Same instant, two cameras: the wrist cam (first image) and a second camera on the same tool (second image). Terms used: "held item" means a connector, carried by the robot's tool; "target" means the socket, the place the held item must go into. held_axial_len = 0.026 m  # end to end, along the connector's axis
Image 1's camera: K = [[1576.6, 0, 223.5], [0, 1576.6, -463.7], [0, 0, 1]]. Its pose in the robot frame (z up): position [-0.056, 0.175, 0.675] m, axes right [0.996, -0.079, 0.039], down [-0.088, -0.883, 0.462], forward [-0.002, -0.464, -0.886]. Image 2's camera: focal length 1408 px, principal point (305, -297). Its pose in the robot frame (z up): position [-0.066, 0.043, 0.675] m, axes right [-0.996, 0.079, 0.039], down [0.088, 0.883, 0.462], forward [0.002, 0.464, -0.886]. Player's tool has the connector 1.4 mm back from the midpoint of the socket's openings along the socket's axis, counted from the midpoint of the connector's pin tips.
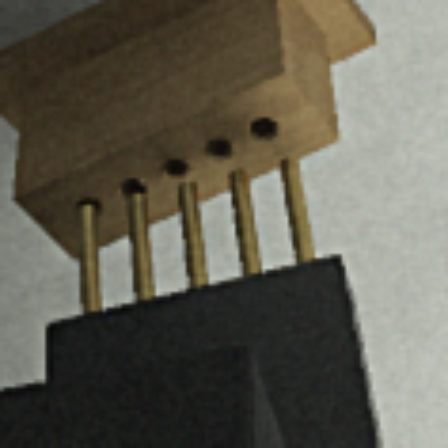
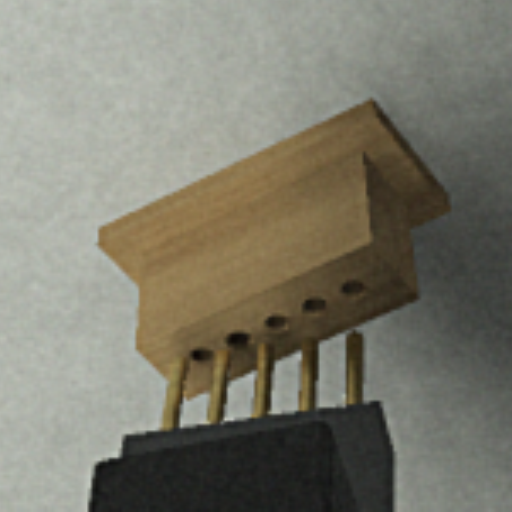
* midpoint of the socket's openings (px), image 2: (276, 324)
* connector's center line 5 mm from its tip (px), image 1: (198, 285)
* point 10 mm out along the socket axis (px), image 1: (178, 356)
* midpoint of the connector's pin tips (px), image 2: (266, 350)
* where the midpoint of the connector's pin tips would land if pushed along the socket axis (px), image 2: (266, 328)
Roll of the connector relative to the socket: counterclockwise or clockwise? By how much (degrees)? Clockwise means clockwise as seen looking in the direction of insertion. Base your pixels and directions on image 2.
clockwise, 18.2°
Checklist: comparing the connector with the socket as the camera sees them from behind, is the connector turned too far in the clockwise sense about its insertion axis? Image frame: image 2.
Yes
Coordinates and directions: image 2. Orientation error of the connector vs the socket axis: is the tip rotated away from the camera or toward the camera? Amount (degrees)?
away, 6.9°
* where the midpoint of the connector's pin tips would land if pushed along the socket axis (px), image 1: (187, 164)
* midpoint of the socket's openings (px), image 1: (175, 170)
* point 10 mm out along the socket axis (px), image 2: (280, 491)
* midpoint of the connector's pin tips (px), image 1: (187, 187)
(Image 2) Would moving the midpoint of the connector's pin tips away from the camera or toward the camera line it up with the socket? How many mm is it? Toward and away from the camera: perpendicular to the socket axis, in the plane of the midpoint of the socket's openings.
toward, 0.4 mm
